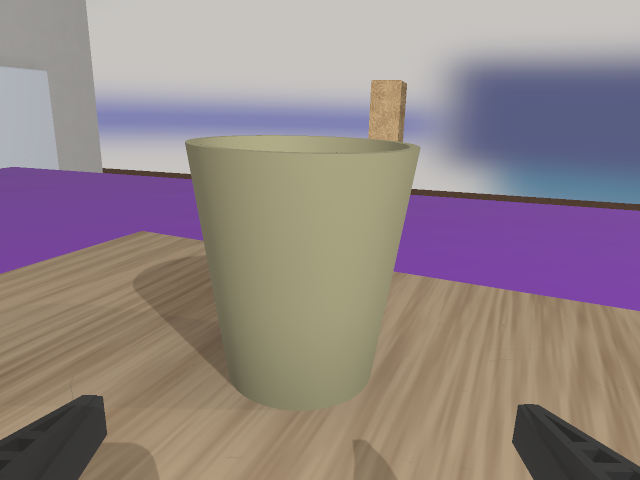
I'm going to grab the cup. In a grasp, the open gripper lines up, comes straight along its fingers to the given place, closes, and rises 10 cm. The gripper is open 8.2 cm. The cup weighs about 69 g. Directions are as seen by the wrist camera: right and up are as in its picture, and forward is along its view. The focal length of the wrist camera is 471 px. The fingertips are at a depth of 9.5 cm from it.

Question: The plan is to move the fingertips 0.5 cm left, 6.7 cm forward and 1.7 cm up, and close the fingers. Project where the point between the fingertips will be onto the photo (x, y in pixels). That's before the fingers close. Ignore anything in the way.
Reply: (301, 295)

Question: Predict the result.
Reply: It slips out as the fingers close.

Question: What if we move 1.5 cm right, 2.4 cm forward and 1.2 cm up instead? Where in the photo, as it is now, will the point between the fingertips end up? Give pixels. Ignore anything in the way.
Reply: (372, 335)

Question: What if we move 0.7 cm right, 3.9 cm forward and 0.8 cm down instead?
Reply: (339, 394)

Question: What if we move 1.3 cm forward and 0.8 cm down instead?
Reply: (312, 431)
